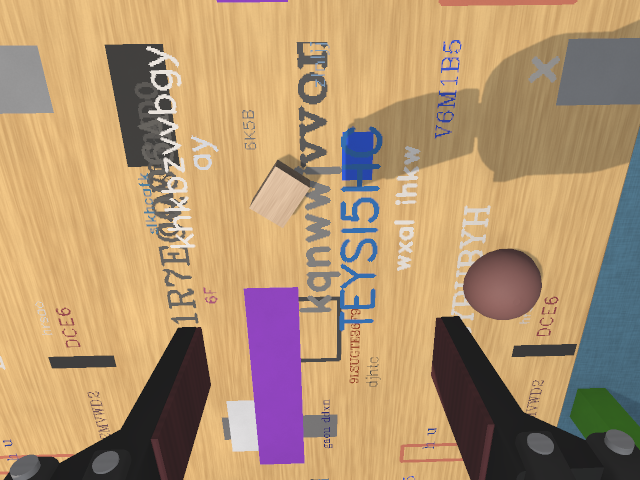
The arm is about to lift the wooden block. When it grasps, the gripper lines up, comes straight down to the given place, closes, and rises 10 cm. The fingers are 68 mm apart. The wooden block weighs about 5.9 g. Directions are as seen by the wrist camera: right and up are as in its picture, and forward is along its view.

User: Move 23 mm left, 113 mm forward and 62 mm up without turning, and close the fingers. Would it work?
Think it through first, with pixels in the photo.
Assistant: Open fingertips: (219, 191) and (340, 186)
Their height above the table: 7 mm
Way in: clear.
The fingers overlap it by 10 mm from their tips.
Width at the pads: 33 mm
Once gripped, the pads press on it head-on.
Weight: about 5.9 g
Center of mass: (280, 193), 2 mm horizontally from the middle of where it's gripped
The pads can hold that.
Answer: Yes.
